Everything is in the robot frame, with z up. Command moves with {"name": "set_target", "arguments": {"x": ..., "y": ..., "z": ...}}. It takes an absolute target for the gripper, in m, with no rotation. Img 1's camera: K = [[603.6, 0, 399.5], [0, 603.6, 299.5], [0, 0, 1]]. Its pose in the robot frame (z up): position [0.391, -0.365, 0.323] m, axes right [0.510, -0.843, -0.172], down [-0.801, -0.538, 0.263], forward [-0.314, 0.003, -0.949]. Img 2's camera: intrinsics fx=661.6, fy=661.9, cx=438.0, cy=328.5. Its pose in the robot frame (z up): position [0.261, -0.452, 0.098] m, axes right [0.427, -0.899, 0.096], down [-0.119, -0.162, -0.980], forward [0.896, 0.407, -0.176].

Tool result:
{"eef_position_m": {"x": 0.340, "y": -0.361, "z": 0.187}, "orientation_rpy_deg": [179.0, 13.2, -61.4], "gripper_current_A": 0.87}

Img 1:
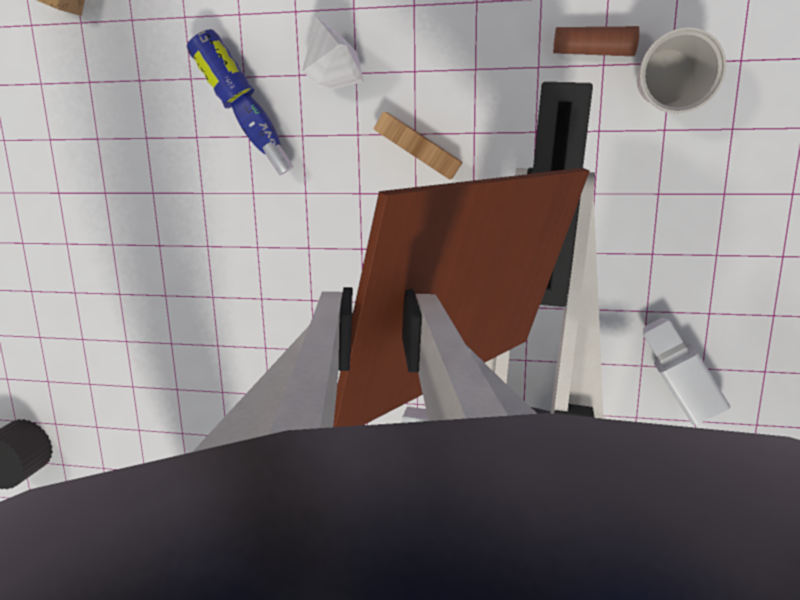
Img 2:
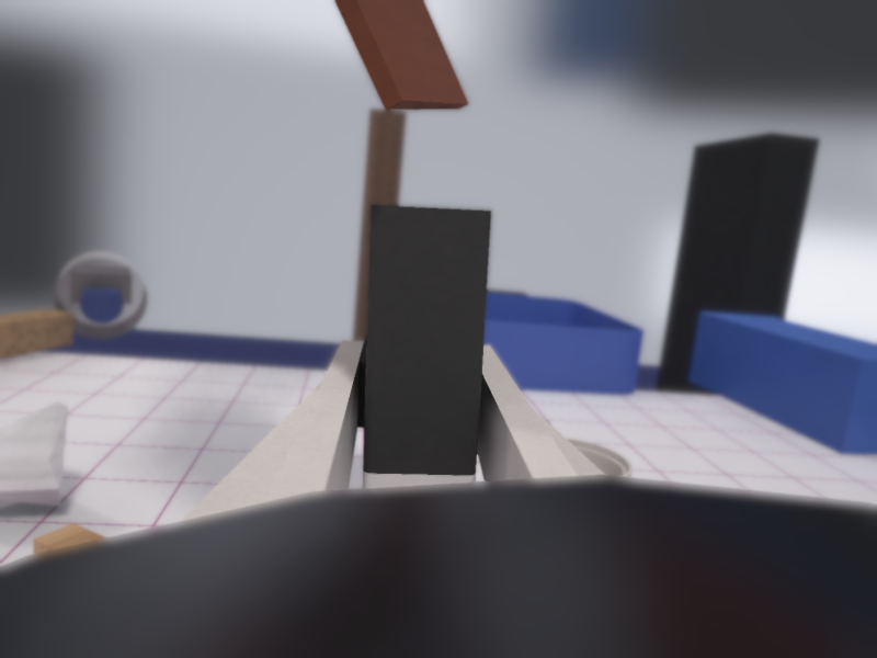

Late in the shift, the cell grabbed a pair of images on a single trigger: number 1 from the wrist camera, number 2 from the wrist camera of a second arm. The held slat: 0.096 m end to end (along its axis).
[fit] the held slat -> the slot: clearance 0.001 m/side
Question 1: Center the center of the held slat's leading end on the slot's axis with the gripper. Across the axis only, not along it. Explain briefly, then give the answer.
Now at {"x": 0.340, "y": -0.361, "z": 0.187}
Move by {"x": 0.016, "y": 0.010, "z": 0.000}
x: 0.340 + 0.016 = 0.356
y: -0.361 + 0.010 = -0.351
z: 0.187 + 0.000 = 0.187
=> {"name": "set_target", "arguments": {"x": 0.356, "y": -0.351, "z": 0.187}}

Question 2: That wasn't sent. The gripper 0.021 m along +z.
{"name": "set_target", "arguments": {"x": 0.340, "y": -0.361, "z": 0.208}}
